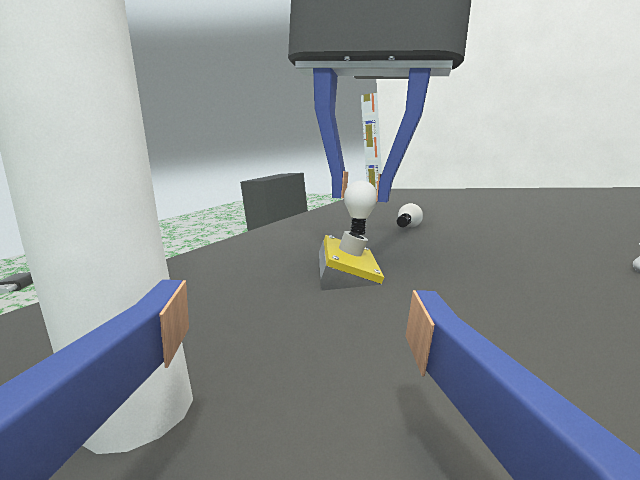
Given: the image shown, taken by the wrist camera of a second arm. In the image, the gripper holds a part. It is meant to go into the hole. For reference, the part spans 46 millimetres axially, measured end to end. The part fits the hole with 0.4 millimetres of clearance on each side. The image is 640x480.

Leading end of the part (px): [357, 233]
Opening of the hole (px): [356, 235]
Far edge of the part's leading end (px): [358, 232]
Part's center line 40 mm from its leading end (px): [361, 187]
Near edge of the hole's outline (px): [355, 237]
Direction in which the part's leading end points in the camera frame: [-0.07, 0.98, 0.17]
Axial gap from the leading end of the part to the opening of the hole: 1.9 mm
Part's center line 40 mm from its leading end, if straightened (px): [374, 190]
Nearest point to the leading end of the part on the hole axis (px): [357, 233]
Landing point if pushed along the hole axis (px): [356, 235]
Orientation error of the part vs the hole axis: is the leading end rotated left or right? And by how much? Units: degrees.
Right, 16.0 degrees
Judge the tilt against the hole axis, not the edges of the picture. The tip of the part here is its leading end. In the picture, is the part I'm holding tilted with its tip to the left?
No
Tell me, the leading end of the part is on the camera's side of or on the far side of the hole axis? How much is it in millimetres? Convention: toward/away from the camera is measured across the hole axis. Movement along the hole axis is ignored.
Can't tell exactly from this view: probably between 3.0 mm to the camera's side and 16.0 mm to the far side. I'd look again from closer, or from another side.
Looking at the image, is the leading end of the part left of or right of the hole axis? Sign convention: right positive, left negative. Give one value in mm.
0.5
